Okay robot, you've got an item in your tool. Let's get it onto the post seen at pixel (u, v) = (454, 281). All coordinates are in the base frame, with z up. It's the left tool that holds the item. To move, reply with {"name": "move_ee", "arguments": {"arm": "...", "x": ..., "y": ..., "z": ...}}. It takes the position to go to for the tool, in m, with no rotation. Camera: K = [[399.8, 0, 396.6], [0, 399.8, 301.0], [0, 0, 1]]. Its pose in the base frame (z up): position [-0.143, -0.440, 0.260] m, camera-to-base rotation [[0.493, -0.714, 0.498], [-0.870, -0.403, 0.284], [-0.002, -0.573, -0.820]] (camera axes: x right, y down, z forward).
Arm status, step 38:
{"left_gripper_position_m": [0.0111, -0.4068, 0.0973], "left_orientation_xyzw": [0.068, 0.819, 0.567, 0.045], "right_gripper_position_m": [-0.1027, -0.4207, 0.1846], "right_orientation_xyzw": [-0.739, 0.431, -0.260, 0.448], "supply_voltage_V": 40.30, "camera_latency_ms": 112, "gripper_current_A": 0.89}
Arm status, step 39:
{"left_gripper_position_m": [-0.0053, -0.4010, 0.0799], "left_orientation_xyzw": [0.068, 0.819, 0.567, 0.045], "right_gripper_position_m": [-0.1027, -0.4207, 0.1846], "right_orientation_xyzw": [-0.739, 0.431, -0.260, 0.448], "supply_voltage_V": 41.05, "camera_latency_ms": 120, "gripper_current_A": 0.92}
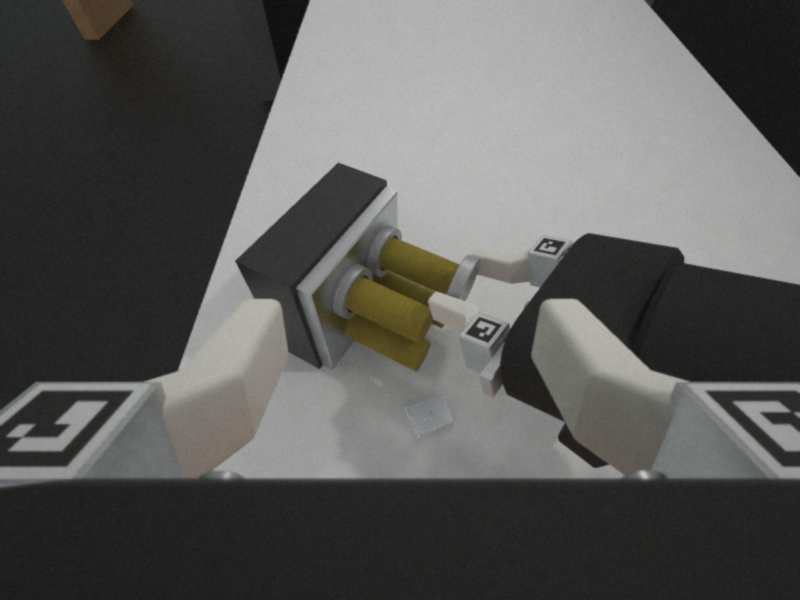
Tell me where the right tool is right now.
[-0.1027, -0.4207, 0.1846]
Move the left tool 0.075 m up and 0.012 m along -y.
{"name": "move_ee", "arguments": {"arm": "left", "x": -0.0053, "y": -0.4130, "z": 0.1549}}
